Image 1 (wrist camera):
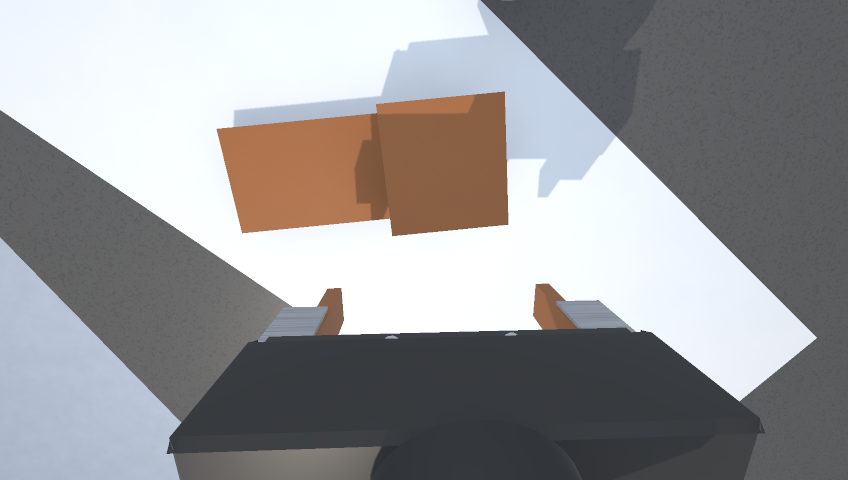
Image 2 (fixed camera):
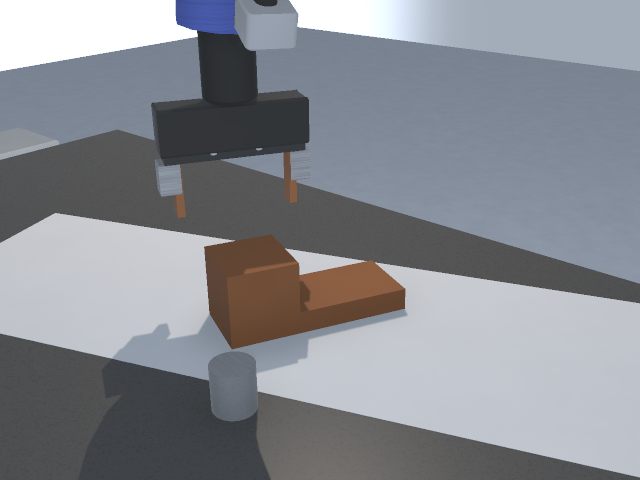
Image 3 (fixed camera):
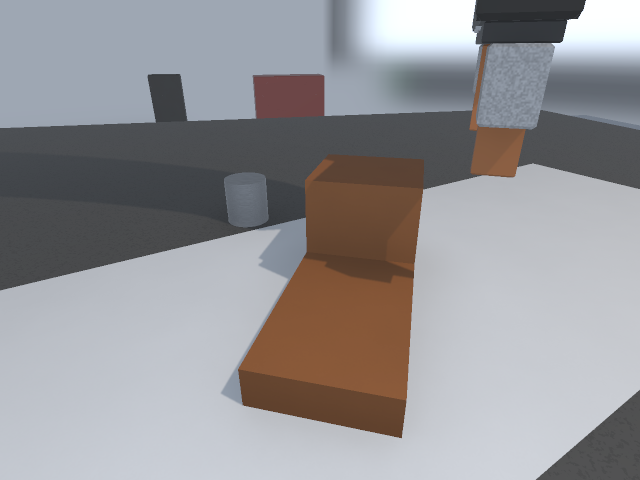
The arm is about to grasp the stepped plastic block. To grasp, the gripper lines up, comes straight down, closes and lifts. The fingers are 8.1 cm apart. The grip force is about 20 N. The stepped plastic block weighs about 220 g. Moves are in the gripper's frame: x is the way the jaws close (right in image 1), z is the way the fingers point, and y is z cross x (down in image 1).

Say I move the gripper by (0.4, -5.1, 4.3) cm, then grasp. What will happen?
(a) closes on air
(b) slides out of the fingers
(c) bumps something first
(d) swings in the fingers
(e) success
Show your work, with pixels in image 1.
Open fingertips: (361, 171) and (521, 169)
Their height above the table: 2.9 cm
Way in: clear.
The fingers overlap it by 2.7 cm from their tips.
Width at the pads: 5.3 cm
Once gripped, the pads press on it about 5° from head-on.
Weight: about 220 g
Center of mass: (395, 167), 2.2 cm horizontally from the middle of where it's gripped
The pads can hold that.
Answer: e

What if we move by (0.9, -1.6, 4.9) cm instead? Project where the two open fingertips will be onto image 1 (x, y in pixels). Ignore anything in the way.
(374, 235) and (521, 232)

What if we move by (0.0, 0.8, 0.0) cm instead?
(344, 320) and (532, 316)
